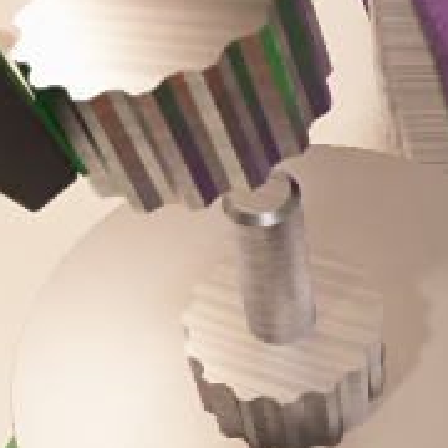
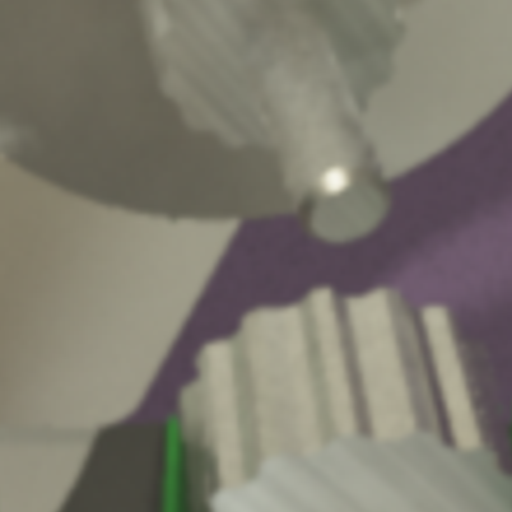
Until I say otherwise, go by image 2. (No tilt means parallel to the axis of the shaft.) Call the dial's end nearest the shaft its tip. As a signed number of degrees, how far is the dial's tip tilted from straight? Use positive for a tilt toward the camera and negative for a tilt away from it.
-6°
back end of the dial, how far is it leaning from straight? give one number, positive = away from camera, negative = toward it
-6°
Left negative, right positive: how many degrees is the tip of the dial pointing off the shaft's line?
6°
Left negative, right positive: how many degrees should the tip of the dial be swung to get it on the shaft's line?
-6°
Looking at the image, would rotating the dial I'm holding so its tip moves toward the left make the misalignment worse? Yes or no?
No
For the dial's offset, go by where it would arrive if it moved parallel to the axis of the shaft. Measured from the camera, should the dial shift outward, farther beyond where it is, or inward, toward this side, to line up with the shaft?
Inward
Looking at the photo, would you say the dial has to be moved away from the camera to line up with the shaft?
No
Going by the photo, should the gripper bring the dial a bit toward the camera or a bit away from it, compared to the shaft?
A bit toward the camera, 1 mm.
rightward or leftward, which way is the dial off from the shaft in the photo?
leftward
